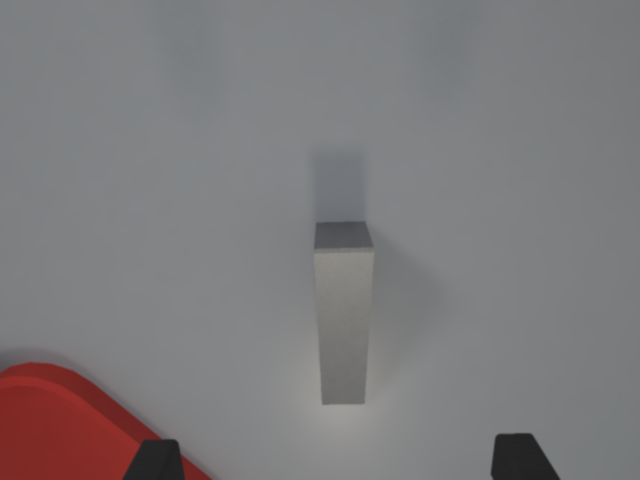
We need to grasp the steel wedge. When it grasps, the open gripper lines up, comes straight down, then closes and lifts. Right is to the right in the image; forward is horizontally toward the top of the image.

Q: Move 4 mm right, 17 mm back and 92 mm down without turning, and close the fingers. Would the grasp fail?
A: No

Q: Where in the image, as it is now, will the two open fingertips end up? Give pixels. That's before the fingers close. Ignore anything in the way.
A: (254, 333) and (422, 329)

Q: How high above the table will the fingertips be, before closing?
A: 13 mm
